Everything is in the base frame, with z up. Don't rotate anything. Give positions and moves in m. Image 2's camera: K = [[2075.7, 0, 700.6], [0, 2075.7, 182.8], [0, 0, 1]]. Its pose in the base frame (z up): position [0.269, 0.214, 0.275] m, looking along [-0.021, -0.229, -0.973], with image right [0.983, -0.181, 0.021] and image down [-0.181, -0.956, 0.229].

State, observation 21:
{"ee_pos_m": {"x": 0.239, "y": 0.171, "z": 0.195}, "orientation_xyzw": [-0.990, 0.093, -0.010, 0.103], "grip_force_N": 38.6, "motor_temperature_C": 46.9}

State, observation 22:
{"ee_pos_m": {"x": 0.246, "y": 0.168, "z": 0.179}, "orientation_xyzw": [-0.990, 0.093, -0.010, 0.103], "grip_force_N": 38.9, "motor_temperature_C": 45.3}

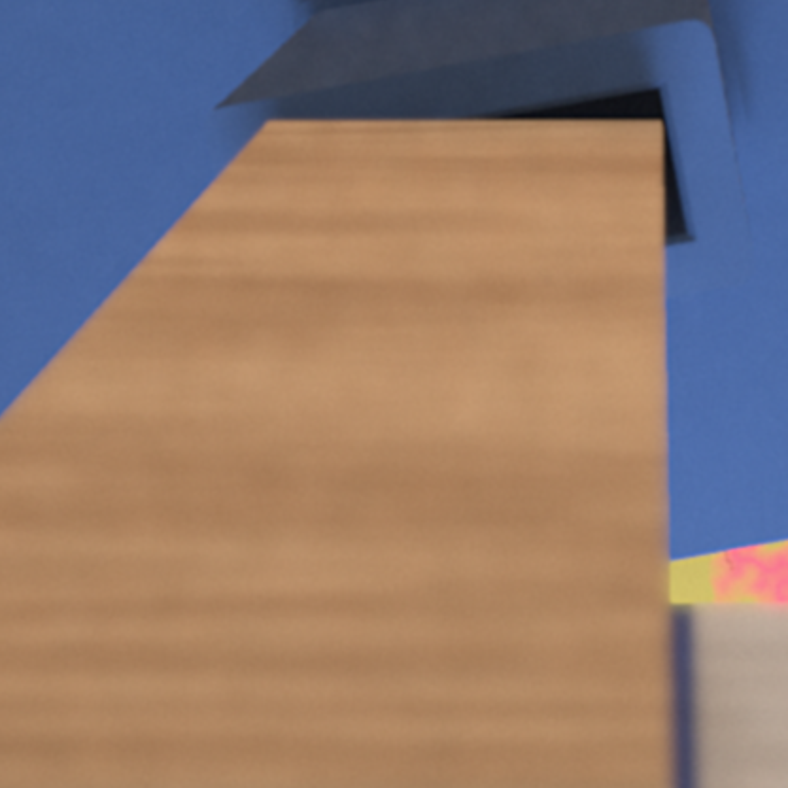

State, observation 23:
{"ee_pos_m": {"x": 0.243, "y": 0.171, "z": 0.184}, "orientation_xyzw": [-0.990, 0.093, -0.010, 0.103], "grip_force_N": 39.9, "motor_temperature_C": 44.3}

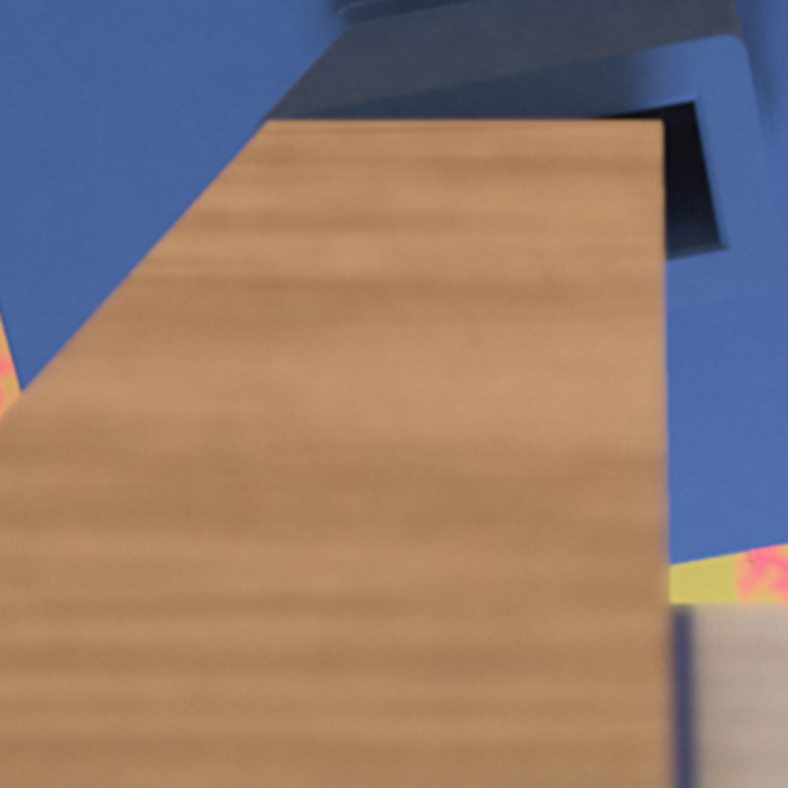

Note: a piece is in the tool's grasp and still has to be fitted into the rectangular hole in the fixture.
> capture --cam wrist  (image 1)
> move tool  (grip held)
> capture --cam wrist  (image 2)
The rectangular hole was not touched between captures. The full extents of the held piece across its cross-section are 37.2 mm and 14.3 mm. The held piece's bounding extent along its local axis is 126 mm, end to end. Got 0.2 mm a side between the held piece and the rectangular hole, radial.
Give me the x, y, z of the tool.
{"x": 0.243, "y": 0.171, "z": 0.184}

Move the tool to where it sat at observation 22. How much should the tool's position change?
{"x": 0.003, "y": -0.003, "z": -0.005}
